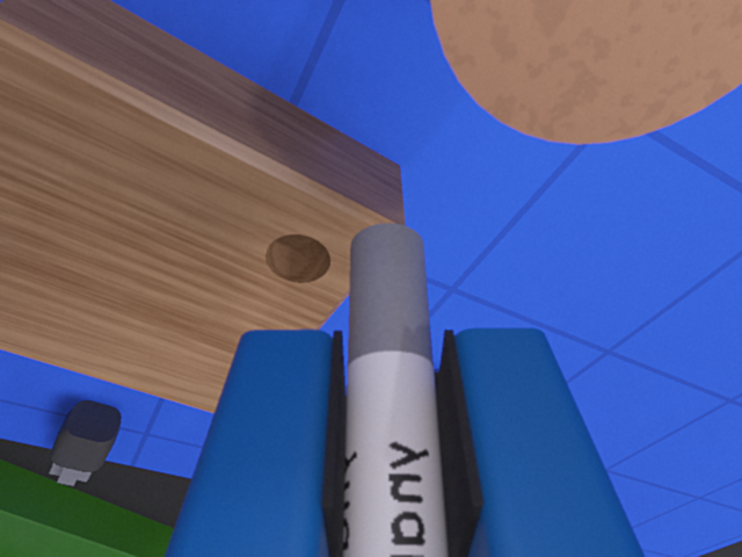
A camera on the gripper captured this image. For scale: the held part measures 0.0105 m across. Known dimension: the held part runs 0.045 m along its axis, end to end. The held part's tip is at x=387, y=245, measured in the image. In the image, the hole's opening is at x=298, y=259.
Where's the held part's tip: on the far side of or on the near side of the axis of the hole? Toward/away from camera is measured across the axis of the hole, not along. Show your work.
Tip at x=387, y=245, hole at x=298, y=259
Gap along the axis ≈ 10.3 mm
Pushed straight in, it lands at x=385, y=203
Its miss has a component of 62.3 px to the near side
Scale that way ≈ 4.75 px/mm
Offset = 62.3 / 4.75 = 13.1 mm
Answer: Near side
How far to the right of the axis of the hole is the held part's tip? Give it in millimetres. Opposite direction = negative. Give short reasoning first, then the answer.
Tip at x=387, y=245, hole at x=298, y=259
Gap along the axis ≈ 10.3 mm
Pushed straight in, it lands at x=385, y=203
Its miss has a component of 83.1 px right
Scale that way ≈ 6.04 px/mm
Offset = 83.1 / 6.04 = 13.8 mm
Answer: 13.8
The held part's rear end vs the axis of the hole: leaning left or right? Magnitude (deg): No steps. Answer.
Right, 1°
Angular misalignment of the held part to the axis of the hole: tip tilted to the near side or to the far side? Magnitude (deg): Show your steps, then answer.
If it were straight, the held part would be seen about 40° from end-on
It's seen about 52° from end-on
Its rear end leans 52 - 40 = 12° to the far side, so its tip points to the near side
Answer: Near side, 12°
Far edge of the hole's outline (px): x=298, y=282
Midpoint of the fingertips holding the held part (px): x=390, y=395
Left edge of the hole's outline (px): x=265, y=257
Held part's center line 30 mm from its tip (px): x=392, y=460
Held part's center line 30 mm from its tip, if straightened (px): x=395, y=436
